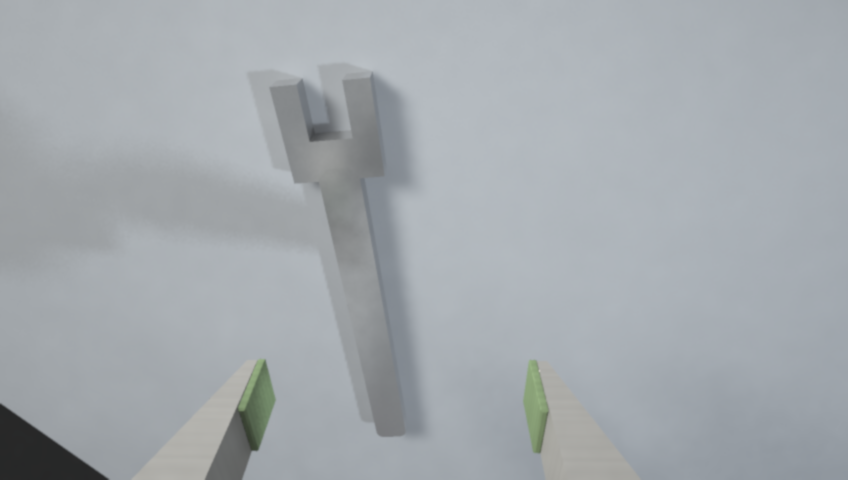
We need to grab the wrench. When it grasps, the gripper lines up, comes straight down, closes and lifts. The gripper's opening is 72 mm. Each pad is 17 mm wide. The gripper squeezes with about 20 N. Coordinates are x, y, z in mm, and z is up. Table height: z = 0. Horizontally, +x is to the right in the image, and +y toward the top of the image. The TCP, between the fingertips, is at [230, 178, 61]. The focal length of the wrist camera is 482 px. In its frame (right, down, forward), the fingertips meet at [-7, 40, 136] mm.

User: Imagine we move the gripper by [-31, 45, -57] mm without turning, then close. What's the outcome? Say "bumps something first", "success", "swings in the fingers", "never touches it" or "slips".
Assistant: success
